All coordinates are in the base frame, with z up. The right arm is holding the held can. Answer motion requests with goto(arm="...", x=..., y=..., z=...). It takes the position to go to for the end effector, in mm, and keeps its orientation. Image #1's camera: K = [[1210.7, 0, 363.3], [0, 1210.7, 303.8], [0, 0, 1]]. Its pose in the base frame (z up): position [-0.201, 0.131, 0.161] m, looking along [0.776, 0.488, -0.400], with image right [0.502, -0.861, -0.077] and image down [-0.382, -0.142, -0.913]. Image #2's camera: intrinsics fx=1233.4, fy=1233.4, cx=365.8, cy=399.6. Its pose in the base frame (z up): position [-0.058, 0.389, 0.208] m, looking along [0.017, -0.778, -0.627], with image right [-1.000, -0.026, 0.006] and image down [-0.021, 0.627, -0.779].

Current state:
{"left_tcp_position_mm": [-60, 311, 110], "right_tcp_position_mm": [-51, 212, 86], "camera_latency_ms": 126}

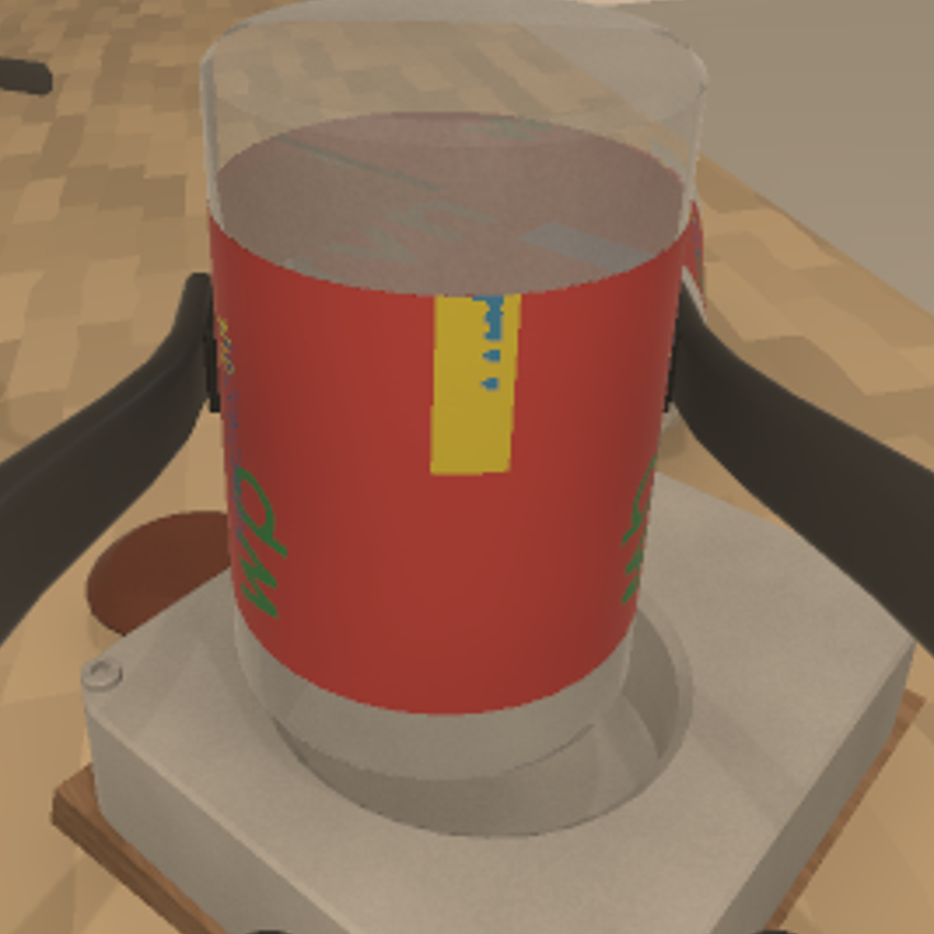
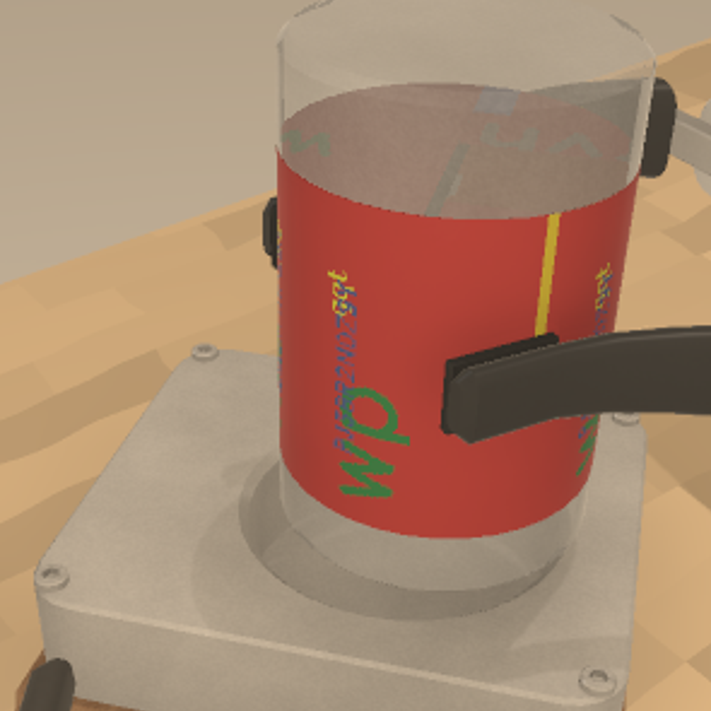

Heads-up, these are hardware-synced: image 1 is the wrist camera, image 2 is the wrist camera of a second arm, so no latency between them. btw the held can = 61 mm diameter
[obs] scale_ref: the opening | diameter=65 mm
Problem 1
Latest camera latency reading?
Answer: 126 ms
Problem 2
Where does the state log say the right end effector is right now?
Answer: [-51, 212, 86]
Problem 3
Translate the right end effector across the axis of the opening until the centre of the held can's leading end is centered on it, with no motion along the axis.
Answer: goto(arm="right", x=-46, y=207, z=86)
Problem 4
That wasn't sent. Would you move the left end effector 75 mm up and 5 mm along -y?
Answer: goto(arm="left", x=-60, y=306, z=185)
